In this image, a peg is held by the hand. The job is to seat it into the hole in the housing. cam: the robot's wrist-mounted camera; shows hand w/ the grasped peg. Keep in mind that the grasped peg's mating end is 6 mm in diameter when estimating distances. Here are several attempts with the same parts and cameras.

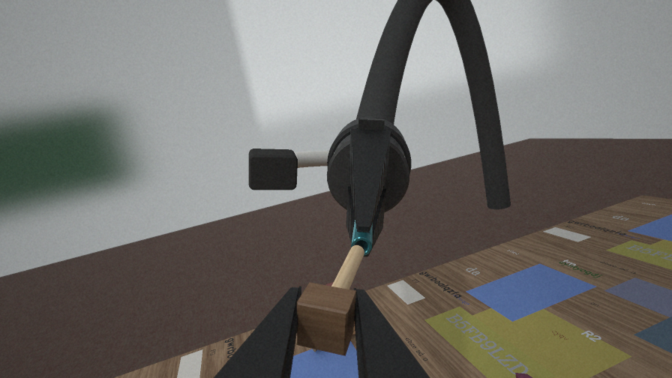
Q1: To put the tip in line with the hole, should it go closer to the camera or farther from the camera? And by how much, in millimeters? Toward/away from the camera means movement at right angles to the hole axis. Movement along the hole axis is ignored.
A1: farther, 3 mm
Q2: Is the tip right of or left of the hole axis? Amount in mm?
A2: left, 1 mm
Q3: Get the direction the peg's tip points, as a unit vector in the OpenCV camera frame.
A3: [0.26, -0.28, 0.93]

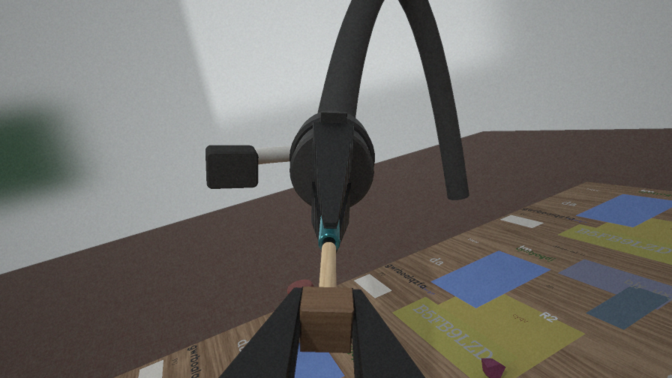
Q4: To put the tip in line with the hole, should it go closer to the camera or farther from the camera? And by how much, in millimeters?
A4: 0 mm
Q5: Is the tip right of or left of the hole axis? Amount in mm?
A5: 0 mm
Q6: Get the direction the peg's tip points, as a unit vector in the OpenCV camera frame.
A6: [0.00, -0.31, 0.95]

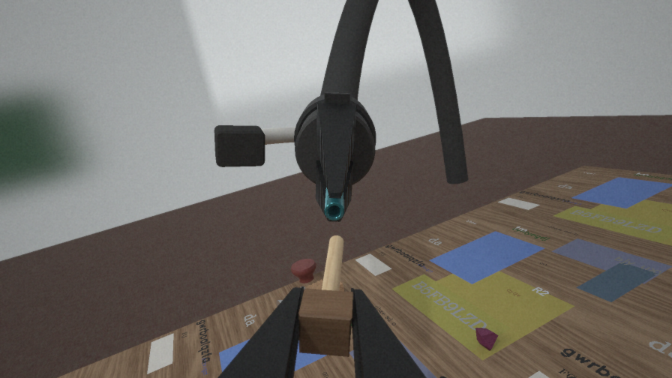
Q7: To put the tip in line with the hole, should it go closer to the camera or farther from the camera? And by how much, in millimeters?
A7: closer, 4 mm
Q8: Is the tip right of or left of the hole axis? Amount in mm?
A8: right, 1 mm
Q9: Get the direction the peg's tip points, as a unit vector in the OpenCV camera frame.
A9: [0.07, -0.40, 0.91]

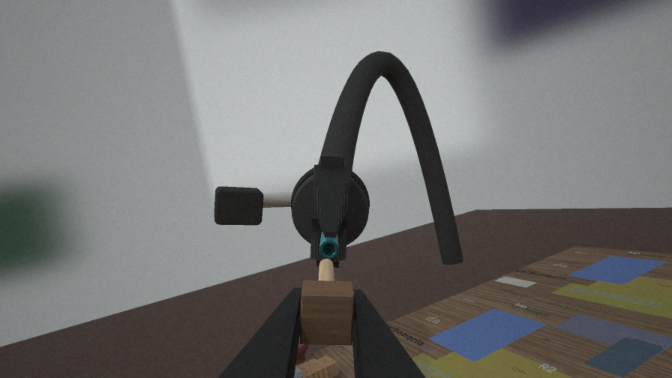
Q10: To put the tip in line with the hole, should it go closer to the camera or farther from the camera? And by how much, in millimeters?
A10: closer, 1 mm
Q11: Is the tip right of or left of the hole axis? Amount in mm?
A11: left, 1 mm
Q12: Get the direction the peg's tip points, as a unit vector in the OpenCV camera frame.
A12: [-0.03, -0.09, 1.00]
